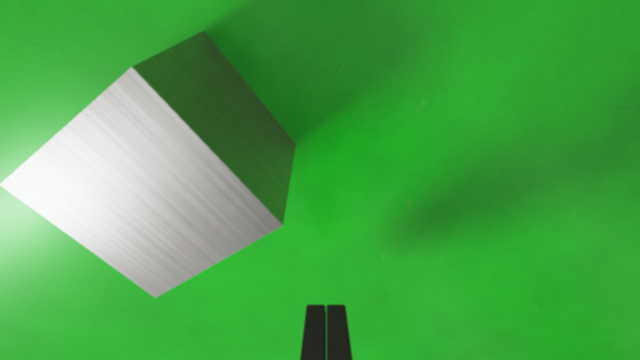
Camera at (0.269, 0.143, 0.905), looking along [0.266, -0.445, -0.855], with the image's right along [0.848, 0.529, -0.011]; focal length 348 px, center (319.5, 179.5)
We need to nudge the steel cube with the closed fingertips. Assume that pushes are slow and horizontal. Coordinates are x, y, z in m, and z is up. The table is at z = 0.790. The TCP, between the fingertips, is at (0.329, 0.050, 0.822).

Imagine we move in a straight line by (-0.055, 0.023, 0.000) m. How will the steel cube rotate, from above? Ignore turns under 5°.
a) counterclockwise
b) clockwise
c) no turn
c

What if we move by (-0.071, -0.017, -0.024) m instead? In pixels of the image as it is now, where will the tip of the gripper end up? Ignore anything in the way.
(150, 230)

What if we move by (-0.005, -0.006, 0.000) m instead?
(305, 326)

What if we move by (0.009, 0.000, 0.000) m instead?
(346, 330)

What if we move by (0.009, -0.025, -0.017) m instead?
(312, 326)
